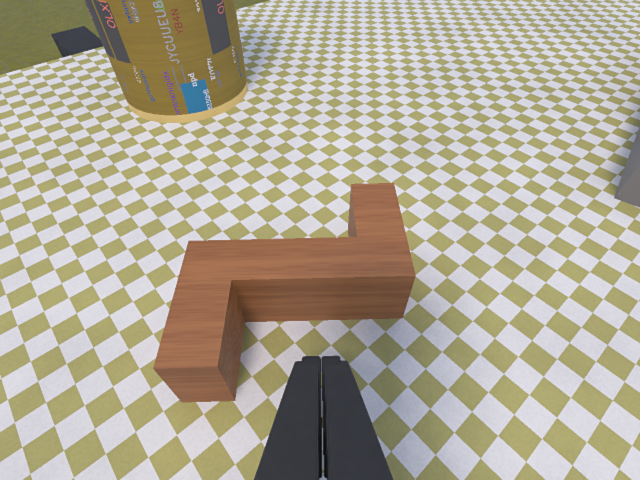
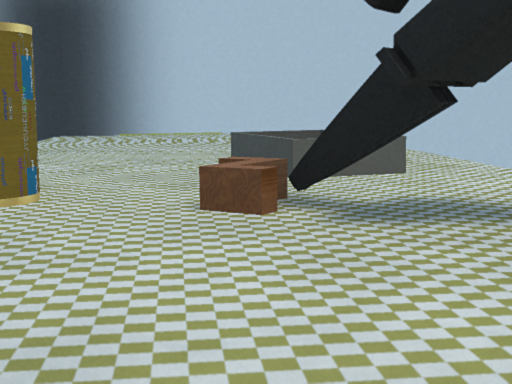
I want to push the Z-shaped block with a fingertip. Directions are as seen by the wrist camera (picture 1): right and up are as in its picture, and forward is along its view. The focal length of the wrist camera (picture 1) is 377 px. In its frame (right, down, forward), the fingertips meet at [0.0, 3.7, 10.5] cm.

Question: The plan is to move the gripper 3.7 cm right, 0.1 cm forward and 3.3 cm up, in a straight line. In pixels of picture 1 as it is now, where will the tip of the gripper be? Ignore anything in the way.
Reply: [455, 252]

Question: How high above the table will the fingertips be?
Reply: 3.5 cm

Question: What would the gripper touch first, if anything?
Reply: Nothing
